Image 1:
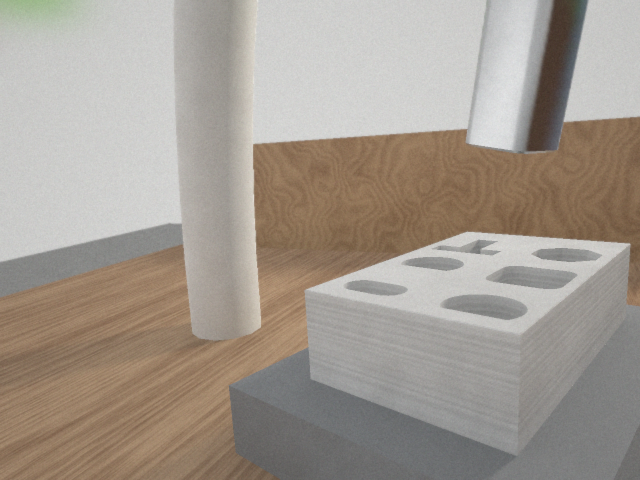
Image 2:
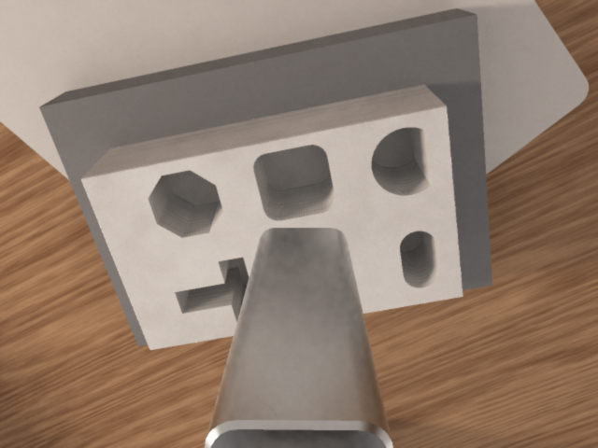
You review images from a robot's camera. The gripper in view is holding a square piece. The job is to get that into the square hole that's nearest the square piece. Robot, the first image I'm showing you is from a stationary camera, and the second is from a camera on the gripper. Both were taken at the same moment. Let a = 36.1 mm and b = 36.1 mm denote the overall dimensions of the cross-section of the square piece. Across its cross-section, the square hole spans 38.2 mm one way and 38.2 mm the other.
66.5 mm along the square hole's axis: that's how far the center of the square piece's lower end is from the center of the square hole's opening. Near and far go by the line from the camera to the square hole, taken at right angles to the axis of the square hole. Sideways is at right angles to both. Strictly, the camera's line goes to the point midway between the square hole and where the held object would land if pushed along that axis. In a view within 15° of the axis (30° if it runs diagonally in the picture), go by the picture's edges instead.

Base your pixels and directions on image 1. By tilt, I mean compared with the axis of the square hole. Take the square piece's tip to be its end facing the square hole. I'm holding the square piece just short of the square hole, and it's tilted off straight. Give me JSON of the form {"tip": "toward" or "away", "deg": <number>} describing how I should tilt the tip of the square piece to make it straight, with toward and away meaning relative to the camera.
{"tip": "toward", "deg": 4}
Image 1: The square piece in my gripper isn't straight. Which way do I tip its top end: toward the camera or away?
Away from the camera.
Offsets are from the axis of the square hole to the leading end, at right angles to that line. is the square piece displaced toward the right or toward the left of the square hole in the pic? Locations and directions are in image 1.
toward the left
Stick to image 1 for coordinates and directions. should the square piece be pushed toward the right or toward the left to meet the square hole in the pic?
toward the right
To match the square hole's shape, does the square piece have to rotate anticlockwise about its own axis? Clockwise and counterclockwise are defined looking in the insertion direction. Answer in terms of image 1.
yes
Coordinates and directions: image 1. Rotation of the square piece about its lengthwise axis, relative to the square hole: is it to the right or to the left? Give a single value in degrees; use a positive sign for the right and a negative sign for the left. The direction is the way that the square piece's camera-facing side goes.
-11
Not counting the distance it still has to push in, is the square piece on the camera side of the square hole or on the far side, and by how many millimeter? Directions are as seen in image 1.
On the far side, 3 mm.
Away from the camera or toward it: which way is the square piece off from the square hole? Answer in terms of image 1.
away
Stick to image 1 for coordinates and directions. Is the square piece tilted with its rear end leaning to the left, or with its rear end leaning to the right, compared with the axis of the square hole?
right
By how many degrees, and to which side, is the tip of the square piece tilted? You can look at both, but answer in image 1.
9° to the left
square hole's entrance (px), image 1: (530, 276)
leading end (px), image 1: (510, 148)
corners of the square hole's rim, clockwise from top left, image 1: (480, 280), (509, 264), (581, 272), (557, 290)
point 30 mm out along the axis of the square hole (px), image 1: (532, 219)
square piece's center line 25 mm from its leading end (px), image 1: (519, 97)
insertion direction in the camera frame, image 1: [0.06, 0.98, 0.20]
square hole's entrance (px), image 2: (294, 184)
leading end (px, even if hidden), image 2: (302, 268)
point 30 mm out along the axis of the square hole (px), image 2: (294, 207)
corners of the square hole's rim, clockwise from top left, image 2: (250, 156), (324, 141), (337, 210), (267, 223)
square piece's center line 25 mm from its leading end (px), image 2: (302, 292)
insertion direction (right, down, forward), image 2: [-0.01, -0.44, 0.90]
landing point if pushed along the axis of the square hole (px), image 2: (301, 203)
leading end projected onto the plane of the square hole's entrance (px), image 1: (508, 274)
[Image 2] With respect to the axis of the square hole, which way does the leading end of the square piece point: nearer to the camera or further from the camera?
further
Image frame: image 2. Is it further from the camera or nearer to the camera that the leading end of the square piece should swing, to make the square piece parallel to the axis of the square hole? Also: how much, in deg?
9° nearer
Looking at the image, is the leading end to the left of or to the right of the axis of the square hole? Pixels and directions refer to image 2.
right
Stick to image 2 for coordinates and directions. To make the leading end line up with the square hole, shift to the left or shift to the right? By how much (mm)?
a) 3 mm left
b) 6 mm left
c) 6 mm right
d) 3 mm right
a
